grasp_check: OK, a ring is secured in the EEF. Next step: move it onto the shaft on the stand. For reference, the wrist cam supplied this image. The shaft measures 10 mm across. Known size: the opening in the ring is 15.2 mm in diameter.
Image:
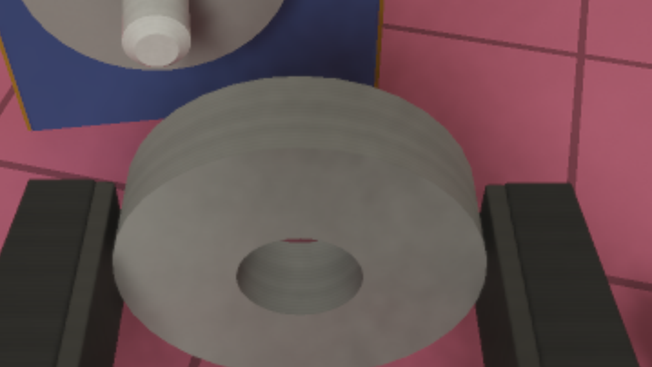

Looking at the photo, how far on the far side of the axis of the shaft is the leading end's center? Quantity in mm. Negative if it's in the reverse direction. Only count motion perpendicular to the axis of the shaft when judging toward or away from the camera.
3.5
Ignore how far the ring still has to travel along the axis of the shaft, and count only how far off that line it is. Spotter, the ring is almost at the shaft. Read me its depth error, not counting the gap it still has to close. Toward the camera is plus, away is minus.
-3.5 mm
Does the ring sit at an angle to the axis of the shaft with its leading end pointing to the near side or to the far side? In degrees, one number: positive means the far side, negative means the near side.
2
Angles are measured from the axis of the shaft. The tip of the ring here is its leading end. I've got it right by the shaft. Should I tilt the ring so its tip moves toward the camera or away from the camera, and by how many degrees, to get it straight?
Tip toward the camera, 2°
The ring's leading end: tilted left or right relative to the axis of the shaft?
Right
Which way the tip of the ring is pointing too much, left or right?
It points too much to the right.
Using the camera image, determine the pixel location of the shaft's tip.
[156, 50]
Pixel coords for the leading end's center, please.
[300, 205]
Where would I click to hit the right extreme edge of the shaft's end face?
[178, 48]
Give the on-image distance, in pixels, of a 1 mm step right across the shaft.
7.0
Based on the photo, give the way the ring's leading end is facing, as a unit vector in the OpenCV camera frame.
[0.00, -0.72, 0.70]
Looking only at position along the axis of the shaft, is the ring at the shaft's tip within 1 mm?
No
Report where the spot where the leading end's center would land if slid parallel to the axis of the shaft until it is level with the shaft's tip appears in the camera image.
[277, 58]
